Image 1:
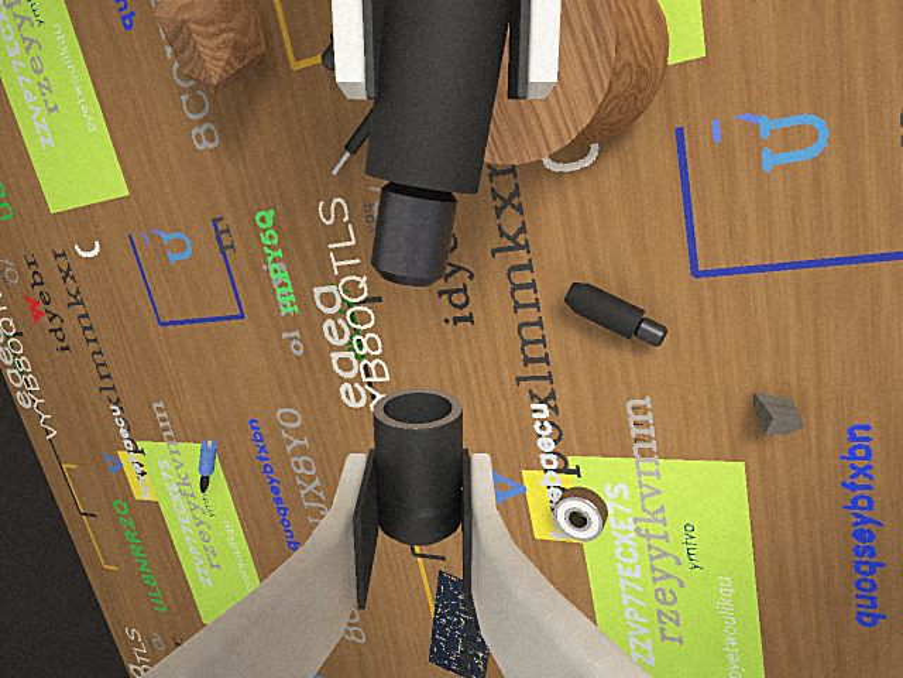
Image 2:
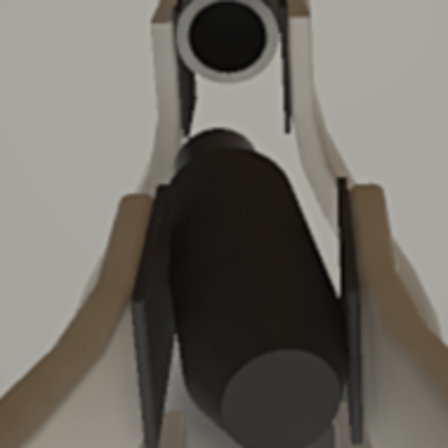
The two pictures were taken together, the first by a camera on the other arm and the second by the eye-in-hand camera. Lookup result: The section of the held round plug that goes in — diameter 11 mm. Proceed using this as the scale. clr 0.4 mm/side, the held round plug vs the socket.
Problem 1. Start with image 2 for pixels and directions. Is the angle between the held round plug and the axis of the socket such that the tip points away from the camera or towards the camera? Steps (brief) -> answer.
Tip at [215, 162]
50 mm back along its center line: [279, 394]
If it were straight, that would be at [181, 434]
The difference has a component of 41.7 px towards the camera
At about 9.41 px/mm, that's 41.7 / 9.41 = 4.4 mm
Its back end leans asin(4.4 / 50) = 5° that way, so its tip points away from the camera
Answer: away

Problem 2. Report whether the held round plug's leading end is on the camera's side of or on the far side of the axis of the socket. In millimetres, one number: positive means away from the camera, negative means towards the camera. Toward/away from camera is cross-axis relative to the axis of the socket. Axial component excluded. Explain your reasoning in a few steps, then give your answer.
Image 2: tip at [215, 162], socket at [227, 37]
Image 1: tip at [406, 279], socket at [417, 407]
Let g be the gap along the axis, d the offset away from image 2's camera, and s the offset to the right in image 2
s ≈ 0.4 mm
In image 2 it looks 16.3 mm out along the axis: 0.37 g + 0.93 d = 16.3
In image 1 it looks 18.7 mm out along the axis: 0.89 g - 0.44 d - 0.1 s = 18.7
Solving: g = 24.8 mm, d = 7.6 mm
Answer: 7.6
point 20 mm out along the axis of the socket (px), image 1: [415, 294]
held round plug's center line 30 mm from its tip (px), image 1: [440, 60]
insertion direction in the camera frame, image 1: [0.00, 0.93, 0.36]
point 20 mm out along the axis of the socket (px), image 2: [220, 93]
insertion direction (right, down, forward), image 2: [-0.04, -0.34, 0.94]
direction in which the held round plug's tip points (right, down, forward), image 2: [-0.21, -0.27, 0.94]
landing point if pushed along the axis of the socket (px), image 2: [224, 84]
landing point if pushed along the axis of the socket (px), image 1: [410, 429]

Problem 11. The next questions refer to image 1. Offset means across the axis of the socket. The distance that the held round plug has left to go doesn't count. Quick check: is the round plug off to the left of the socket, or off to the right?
It's off to the left.

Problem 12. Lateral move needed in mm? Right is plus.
1.4 mm
